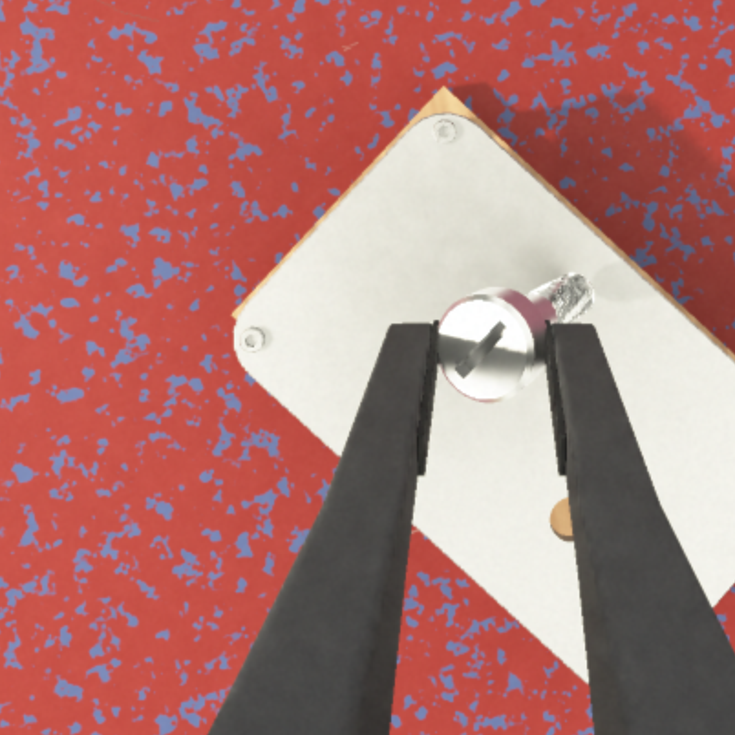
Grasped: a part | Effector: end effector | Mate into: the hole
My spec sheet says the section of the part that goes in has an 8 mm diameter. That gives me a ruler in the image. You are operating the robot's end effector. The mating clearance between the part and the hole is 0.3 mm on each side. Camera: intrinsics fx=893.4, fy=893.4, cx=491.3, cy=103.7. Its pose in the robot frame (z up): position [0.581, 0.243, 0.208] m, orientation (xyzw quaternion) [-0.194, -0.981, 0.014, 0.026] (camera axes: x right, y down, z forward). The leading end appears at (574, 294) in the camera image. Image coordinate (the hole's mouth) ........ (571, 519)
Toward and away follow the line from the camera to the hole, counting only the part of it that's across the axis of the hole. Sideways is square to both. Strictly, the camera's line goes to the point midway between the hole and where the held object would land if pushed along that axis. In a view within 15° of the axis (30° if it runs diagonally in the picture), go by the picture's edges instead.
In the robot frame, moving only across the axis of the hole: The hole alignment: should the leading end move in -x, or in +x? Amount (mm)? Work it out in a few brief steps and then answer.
Move right ≈ -18.0 mm, along [-1.00, -0.04, 0.00]
Move away from the camera ≈ 40.6 mm, along [-0.04, 1.00, 0.00]
x: -18.0 × -1.0 + 40.6 × -0.04 = 16.4 mm
Final answer: 16.4 mm +x
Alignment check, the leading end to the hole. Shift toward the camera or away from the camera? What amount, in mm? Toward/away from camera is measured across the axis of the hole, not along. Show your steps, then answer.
Leading end at (574, 294), hole at (571, 519)
Gap along the axis ≈ 7.7 mm
Pushed straight in, it lands at (569, 287)
Its miss has a component of 210.9 px toward the camera
Scale that way ≈ 5.19 px/mm
Offset = 210.9 / 5.19 = 40.6 mm
Final answer: 40.6 mm away
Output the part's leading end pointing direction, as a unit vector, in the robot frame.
[-0.40, 0.15, -0.91]
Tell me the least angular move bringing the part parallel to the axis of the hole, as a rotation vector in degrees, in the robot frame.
[-9, -23, 0]
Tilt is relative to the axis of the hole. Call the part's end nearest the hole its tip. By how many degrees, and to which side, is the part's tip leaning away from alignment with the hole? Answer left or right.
23 degrees, right
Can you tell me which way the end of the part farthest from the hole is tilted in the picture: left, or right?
Left
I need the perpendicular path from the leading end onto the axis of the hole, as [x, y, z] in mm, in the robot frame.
[16.6, 41.3, 0.0]
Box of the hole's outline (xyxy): [549, 496, 594, 542]
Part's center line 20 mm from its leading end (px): (539, 315)
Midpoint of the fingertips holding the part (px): (491, 336)
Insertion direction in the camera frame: [-0.05, 0.04, 1.00]
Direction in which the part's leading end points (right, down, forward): [0.38, 0.02, 0.92]
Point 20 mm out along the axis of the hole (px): (587, 569)
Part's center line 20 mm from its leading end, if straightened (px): (591, 315)
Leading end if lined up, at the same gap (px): (577, 537)
